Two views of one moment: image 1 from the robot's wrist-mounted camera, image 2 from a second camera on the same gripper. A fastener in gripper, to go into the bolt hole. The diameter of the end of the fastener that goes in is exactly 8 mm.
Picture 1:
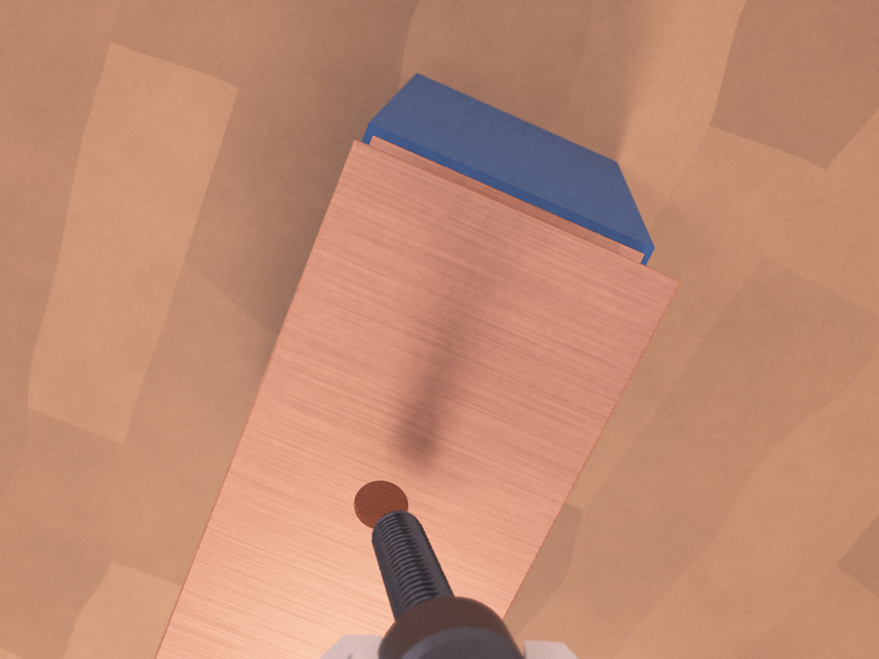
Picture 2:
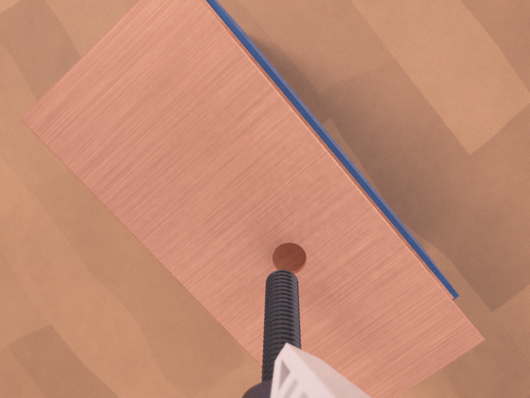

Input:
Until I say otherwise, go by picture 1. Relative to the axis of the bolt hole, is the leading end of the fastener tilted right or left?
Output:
Left
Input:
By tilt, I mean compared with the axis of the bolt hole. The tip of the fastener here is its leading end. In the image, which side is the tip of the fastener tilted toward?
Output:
Left
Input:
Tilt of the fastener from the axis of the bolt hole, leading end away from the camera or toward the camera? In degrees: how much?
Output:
9 deg away
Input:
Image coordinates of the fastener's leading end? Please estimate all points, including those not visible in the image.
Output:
(397, 534)
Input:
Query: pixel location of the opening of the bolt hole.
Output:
(381, 505)
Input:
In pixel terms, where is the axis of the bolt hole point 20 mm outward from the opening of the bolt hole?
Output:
(366, 577)
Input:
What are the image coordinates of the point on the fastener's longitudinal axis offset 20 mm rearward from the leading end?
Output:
(421, 599)
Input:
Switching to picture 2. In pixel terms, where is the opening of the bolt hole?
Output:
(289, 258)
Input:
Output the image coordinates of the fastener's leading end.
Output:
(282, 281)
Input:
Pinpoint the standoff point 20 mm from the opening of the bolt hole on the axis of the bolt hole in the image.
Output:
(290, 295)
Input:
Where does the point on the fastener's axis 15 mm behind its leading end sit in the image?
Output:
(282, 327)
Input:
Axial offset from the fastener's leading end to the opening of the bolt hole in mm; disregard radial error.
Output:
7.9 mm
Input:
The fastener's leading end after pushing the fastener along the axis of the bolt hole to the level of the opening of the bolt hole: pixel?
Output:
(282, 268)
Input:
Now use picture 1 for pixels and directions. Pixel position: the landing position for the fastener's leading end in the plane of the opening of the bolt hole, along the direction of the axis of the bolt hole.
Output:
(401, 508)
